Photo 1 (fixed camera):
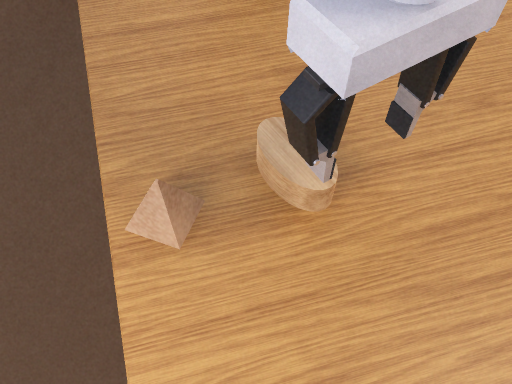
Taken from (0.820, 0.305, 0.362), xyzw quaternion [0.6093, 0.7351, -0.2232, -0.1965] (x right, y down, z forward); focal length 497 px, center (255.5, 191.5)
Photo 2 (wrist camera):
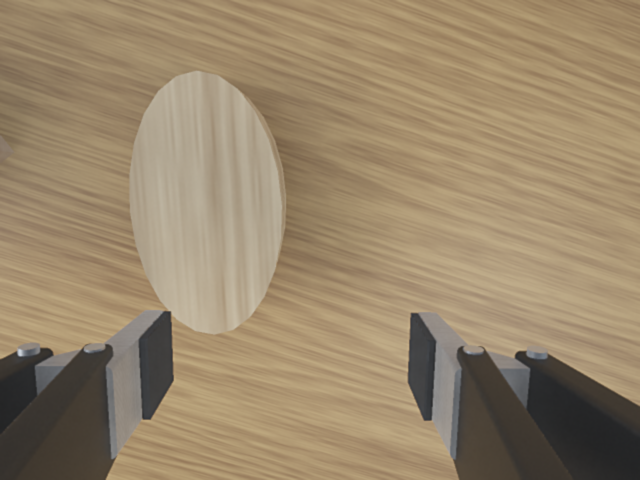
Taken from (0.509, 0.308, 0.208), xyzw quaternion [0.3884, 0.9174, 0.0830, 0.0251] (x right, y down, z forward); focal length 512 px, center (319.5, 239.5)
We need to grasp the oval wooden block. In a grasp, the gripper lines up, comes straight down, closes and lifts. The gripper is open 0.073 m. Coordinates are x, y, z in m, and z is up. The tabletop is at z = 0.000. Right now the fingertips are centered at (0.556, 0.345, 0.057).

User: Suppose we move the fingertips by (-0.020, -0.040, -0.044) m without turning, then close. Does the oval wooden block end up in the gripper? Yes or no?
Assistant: No

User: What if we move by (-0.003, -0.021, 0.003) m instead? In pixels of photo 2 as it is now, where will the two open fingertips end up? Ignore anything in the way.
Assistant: (123, 297) and (368, 299)

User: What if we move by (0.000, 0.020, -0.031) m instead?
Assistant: (235, 349) and (429, 350)

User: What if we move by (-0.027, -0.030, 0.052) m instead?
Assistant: (77, 249) and (448, 252)
